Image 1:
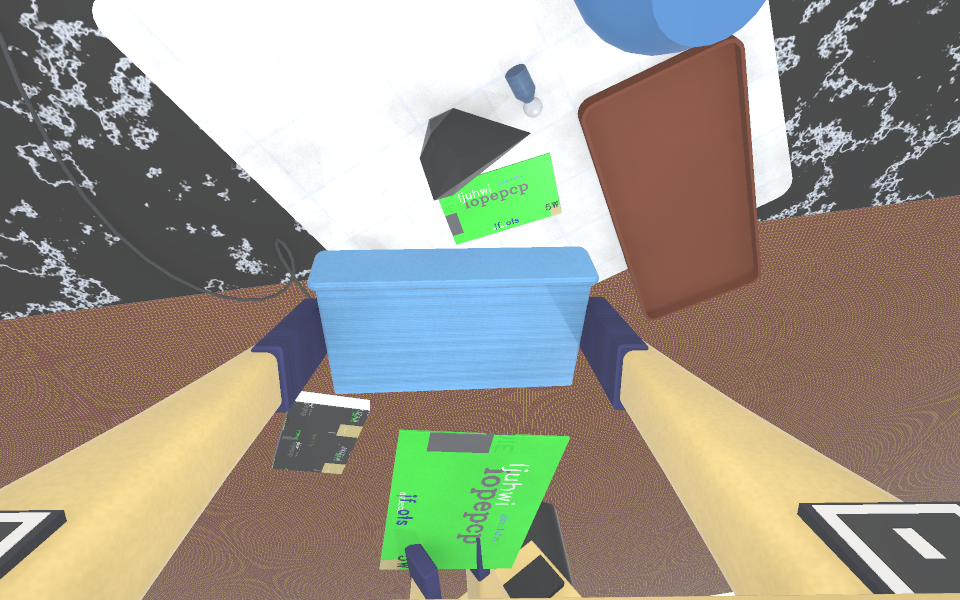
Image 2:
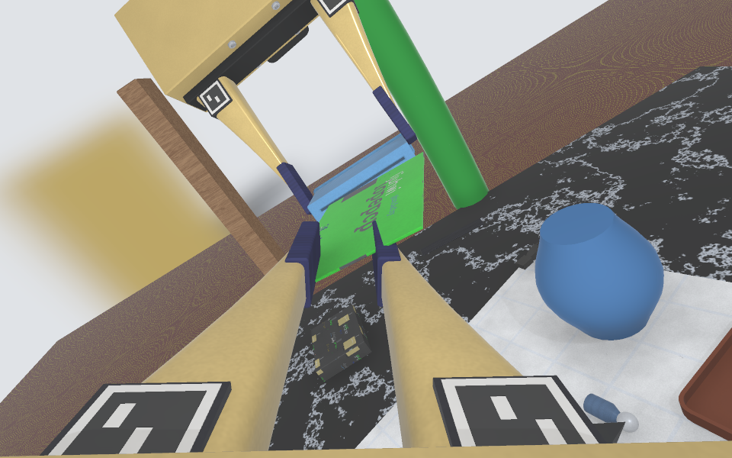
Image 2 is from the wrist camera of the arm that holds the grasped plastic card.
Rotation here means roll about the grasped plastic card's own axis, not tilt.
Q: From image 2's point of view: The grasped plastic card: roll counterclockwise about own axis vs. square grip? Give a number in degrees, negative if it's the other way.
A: 32

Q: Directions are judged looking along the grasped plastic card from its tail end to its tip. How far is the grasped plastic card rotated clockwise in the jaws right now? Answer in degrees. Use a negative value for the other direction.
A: -32

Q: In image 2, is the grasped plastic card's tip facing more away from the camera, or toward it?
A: away

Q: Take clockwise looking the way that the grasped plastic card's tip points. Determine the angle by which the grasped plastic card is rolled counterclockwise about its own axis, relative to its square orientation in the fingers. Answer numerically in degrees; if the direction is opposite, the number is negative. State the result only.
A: 32

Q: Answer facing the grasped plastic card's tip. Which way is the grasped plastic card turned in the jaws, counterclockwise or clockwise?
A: clockwise
